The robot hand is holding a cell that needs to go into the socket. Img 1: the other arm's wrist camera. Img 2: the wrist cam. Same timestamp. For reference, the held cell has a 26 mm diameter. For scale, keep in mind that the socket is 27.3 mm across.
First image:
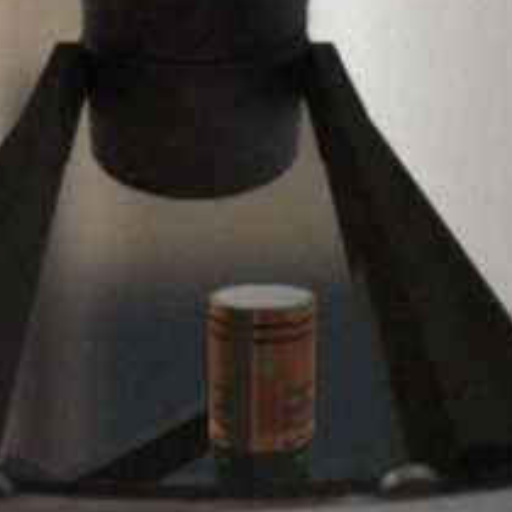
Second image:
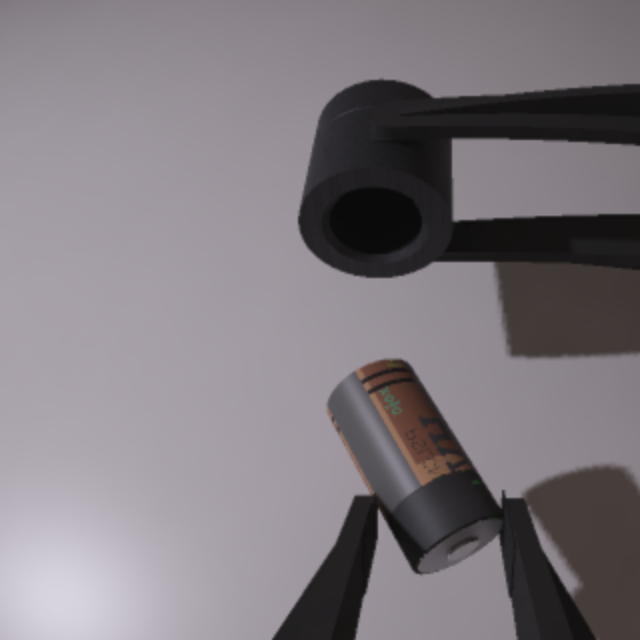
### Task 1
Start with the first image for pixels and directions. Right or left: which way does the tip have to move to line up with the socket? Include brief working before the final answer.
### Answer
Tip at (262, 295), socket at (195, 138)
Gap along the axis ≈ 45.9 mm
Pushed straight in, it lands at (271, 138)
Its miss has a component of 76.6 px right
Scale that way ≈ 4.67 px/mm
Offset = 76.6 / 4.67 = 16.4 mm
=> left

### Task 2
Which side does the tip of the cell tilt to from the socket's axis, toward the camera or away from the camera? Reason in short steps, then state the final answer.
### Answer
Tip at (262, 295)
30 mm back along its center line: (261, 408)
If it were straight, that would be at (257, 376)
The difference has a component of 40.9 px toward the camera
At about 2.84 px/mm, that's 40.9 / 2.84 = 14.4 mm
Its back end leans asin(14.4 / 30) = 29° that way, so its tip points away from the camera
=> away

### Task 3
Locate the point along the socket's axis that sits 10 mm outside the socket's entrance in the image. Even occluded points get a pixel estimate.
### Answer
(195, 176)

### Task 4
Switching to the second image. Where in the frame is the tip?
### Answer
(370, 390)

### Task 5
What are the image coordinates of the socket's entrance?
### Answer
(375, 227)

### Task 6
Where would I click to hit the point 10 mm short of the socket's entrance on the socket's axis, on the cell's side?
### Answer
(372, 251)

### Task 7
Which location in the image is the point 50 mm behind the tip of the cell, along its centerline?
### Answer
(461, 546)

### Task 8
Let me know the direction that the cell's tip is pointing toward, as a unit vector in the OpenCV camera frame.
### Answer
[-0.48, -0.78, 0.41]

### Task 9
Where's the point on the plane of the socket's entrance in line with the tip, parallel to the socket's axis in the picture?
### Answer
(379, 265)
